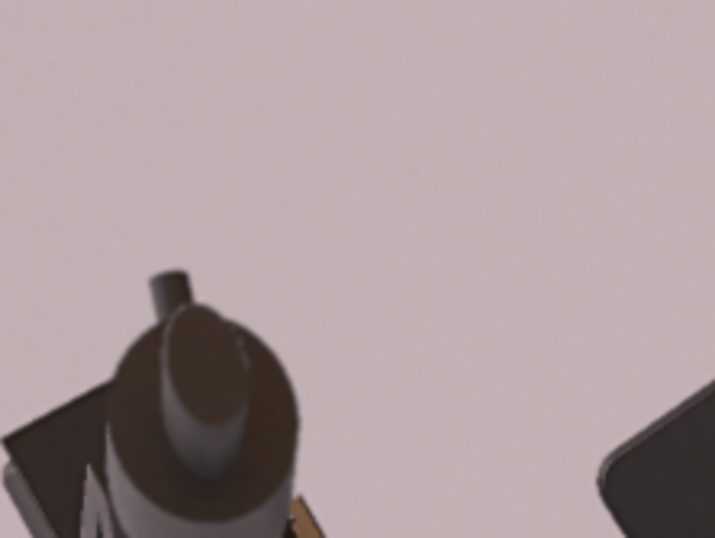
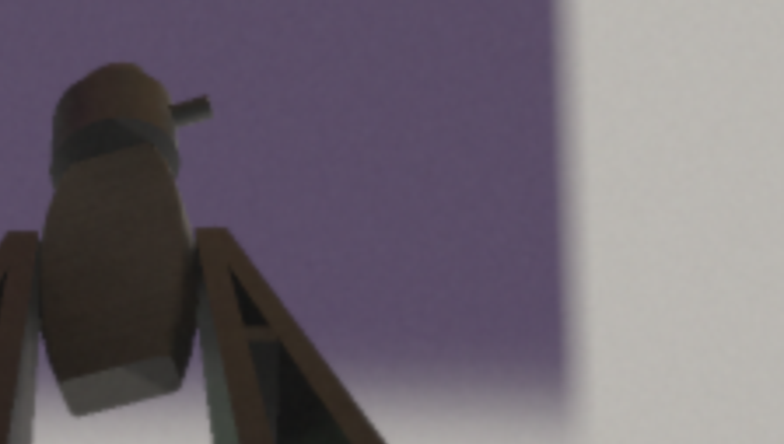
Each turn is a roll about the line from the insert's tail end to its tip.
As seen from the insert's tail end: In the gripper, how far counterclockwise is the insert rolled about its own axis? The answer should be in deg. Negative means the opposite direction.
+17
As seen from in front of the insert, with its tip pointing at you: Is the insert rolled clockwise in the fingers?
yes
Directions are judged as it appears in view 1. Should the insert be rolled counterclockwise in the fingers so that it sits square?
yes
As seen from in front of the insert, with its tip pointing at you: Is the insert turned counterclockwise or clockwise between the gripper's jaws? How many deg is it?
clockwise, 17°
